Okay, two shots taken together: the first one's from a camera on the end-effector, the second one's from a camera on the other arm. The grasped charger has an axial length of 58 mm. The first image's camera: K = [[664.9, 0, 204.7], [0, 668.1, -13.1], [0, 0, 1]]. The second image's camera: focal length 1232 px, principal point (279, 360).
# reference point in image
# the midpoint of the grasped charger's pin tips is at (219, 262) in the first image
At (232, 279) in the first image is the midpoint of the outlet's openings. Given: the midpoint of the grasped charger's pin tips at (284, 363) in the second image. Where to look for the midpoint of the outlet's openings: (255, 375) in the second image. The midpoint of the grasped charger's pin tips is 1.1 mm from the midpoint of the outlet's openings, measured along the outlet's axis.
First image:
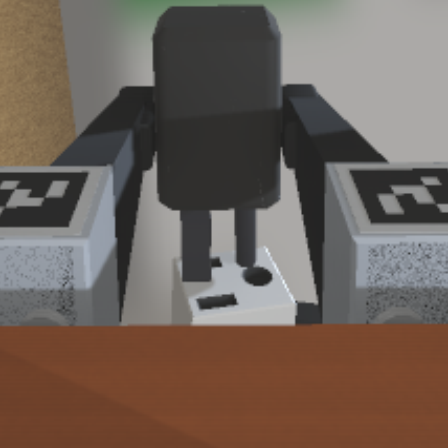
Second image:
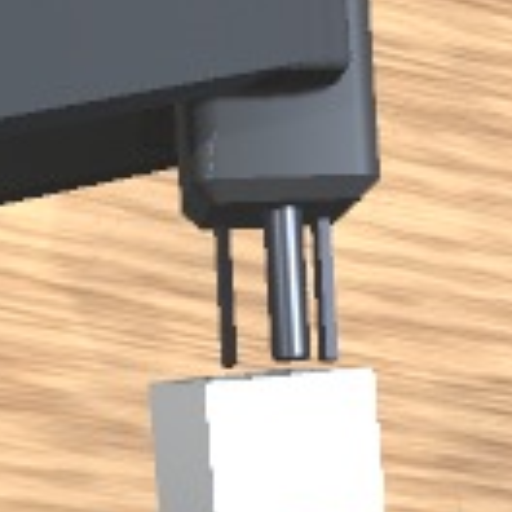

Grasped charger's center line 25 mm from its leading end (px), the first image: (218, 160)
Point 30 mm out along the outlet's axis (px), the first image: (238, 155)
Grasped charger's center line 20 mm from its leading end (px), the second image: (275, 201)
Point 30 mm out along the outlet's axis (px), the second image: (234, 125)
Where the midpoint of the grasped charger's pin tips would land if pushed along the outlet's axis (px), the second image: (285, 371)
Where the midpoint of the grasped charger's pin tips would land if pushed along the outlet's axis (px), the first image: (219, 266)
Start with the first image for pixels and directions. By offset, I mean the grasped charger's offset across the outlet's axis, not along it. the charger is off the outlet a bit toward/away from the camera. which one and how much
away, 3.9 mm
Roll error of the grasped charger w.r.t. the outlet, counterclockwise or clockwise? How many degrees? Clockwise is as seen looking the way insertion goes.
14° clockwise
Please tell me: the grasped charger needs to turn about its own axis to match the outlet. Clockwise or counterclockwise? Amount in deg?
14° counterclockwise
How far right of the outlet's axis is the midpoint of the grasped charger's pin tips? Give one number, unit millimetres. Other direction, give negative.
-2.9
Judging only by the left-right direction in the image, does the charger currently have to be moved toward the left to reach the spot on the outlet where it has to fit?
No
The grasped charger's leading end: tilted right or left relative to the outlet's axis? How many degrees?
3° right
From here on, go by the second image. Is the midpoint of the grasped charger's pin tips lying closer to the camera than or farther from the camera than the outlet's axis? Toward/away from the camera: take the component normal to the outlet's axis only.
Farther
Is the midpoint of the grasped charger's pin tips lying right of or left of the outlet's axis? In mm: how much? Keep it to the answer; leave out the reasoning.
3.7 mm right
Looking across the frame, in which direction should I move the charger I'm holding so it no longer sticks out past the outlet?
To the left.
